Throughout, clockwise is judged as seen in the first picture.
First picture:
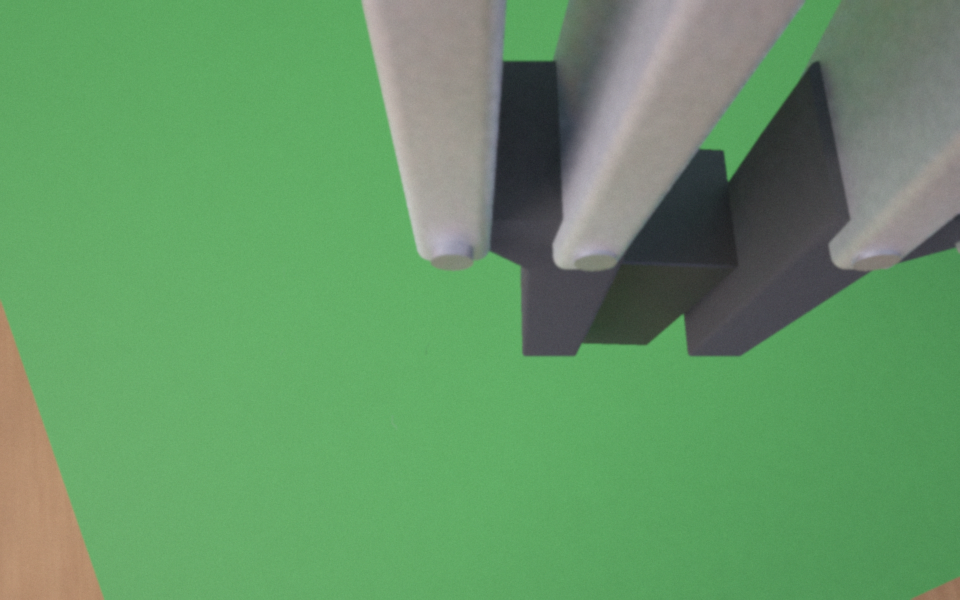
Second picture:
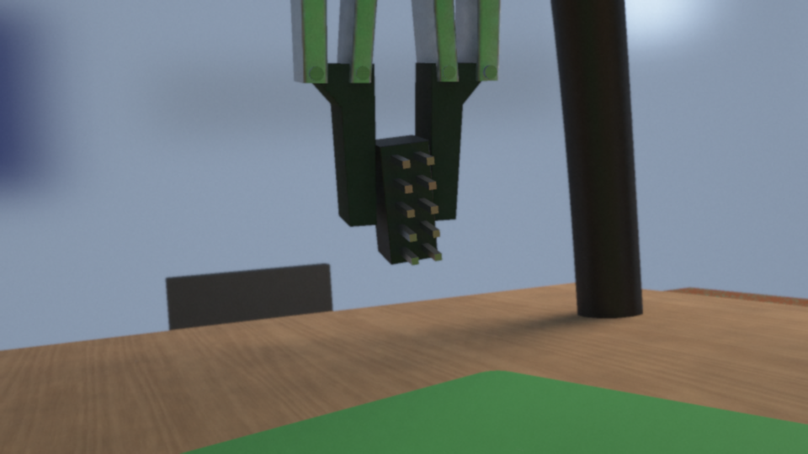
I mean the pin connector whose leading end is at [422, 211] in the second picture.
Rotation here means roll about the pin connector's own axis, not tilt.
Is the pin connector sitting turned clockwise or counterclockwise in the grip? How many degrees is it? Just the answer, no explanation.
Clockwise, 5.2 degrees
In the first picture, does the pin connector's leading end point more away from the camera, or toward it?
Away
